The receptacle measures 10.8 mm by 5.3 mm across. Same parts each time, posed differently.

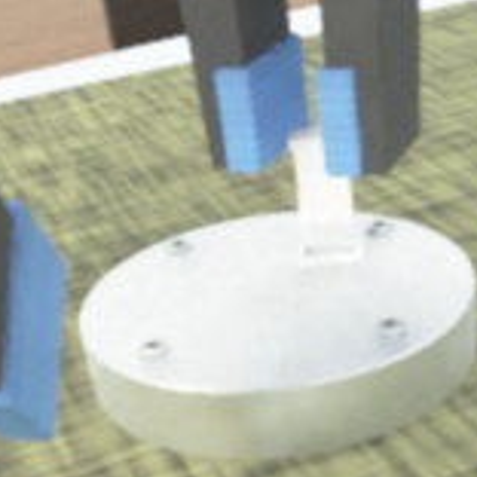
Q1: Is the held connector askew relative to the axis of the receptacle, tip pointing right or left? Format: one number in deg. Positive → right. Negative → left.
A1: 0
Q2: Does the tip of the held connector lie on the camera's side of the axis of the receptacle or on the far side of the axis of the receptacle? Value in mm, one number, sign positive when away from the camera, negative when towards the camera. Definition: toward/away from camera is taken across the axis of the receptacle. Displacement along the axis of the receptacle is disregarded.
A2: -0.1
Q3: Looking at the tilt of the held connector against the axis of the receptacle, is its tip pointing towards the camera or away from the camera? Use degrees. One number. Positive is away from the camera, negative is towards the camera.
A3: 0

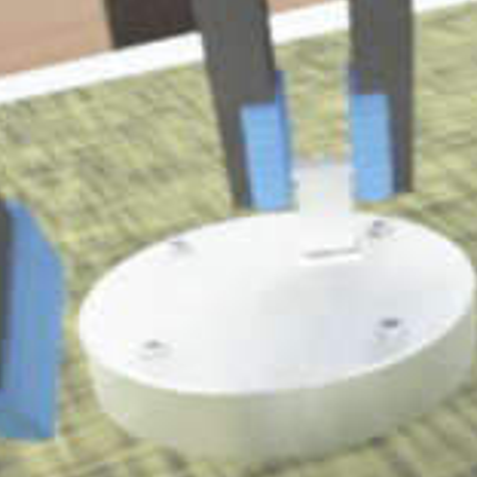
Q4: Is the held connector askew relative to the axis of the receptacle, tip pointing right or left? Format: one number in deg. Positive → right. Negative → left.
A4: 0
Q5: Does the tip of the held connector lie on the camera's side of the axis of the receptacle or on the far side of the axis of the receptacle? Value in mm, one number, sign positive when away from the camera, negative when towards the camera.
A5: 0.0
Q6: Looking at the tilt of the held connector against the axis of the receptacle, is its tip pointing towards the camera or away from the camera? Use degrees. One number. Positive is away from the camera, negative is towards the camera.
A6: 0

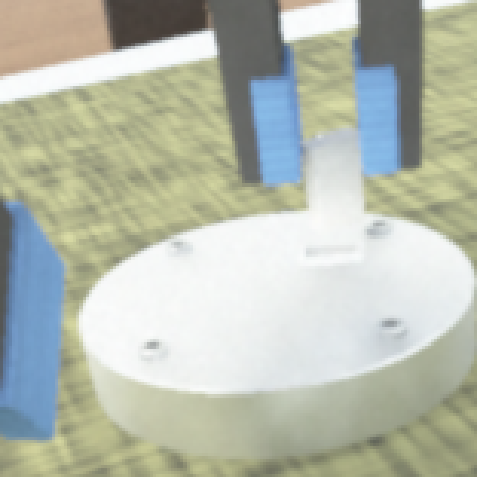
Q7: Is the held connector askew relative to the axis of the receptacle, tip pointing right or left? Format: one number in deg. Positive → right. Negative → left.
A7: 0
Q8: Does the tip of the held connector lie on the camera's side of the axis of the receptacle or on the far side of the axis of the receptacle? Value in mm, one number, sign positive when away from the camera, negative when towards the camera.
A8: 0.1
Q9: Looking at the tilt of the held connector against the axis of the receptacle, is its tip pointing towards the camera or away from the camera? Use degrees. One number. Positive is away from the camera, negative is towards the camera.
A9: 0

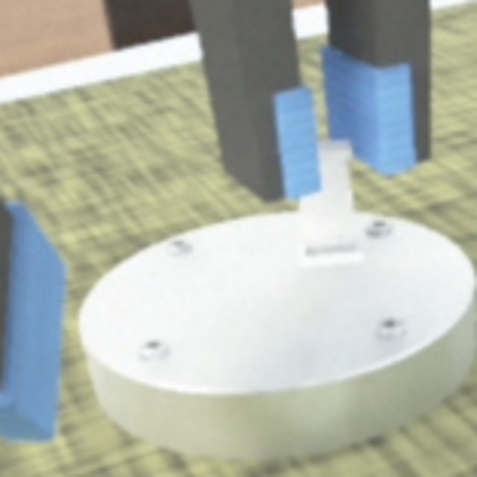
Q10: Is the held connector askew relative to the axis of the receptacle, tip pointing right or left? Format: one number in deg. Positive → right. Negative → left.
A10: 0
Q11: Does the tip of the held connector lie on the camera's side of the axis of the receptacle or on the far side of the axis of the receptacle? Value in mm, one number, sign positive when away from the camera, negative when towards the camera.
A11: 0.0
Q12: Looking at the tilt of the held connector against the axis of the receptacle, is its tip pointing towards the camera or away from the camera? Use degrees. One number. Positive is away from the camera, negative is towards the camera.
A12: 0

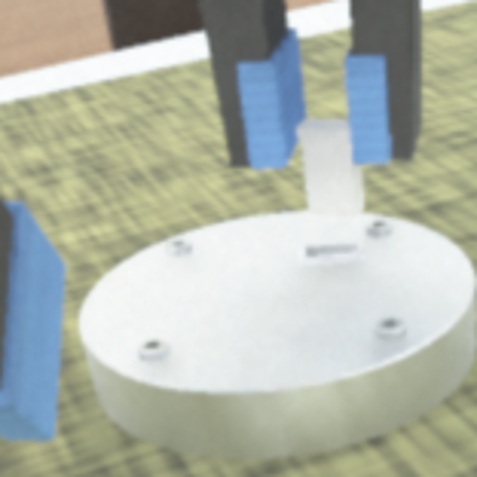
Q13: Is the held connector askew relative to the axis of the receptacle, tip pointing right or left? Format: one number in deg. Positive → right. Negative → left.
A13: 0
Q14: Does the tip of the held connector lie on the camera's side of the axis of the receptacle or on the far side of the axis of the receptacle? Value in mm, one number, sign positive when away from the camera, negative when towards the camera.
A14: 1.0
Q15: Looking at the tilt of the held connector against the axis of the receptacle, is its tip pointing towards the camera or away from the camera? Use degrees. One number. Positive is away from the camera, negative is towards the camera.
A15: 0

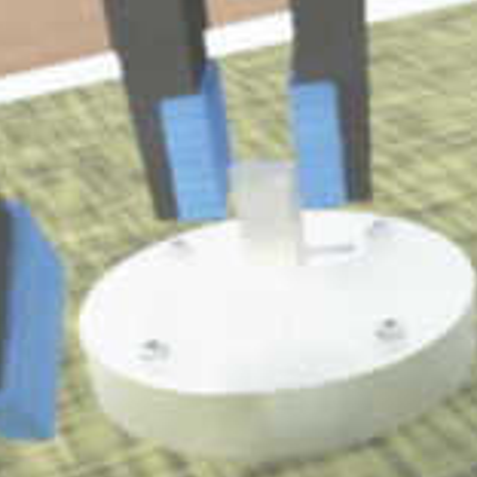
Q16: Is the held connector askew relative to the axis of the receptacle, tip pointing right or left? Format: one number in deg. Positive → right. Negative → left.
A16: 0
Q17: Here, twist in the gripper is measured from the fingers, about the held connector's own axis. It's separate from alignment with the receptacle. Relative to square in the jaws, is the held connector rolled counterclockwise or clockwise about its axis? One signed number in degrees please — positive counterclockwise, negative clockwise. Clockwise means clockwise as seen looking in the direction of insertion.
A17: -25
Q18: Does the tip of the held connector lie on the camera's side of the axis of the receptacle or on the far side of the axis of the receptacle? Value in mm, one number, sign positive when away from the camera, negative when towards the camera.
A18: -32.2
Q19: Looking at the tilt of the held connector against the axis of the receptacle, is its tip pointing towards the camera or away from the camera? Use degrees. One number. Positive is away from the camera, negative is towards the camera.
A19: -2

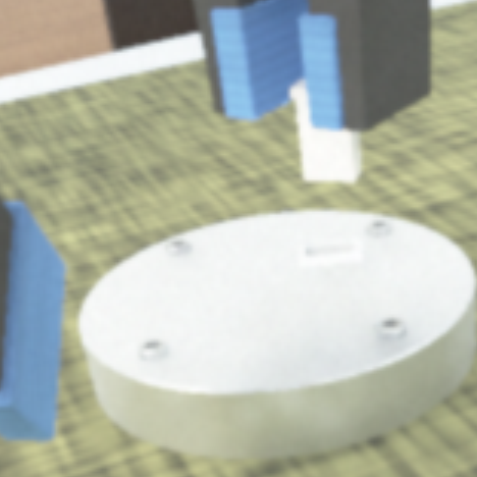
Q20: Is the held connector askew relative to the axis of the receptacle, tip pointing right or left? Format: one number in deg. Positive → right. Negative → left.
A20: 0
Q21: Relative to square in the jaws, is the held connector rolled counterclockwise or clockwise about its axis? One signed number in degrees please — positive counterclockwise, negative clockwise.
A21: 18
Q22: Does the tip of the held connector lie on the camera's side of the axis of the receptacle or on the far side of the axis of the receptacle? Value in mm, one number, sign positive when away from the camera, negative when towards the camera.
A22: -1.0
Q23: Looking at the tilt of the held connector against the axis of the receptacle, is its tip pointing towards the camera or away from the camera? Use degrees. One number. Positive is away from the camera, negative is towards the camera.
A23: 0

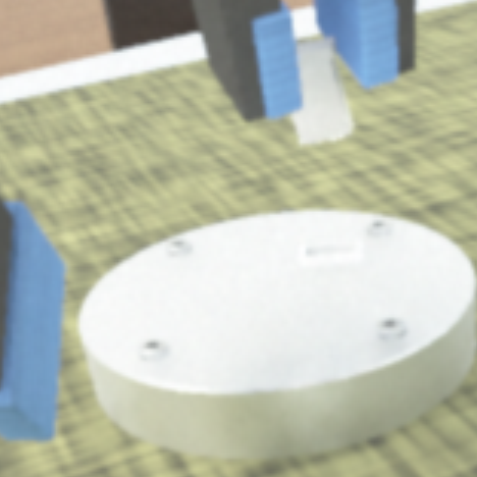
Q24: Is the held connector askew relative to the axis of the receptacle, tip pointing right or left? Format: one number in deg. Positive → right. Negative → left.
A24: 10
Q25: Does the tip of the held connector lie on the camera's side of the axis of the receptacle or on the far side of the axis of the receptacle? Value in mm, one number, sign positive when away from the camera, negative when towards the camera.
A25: 9.1
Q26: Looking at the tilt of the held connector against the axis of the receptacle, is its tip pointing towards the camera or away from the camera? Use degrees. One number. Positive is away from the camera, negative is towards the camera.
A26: 5
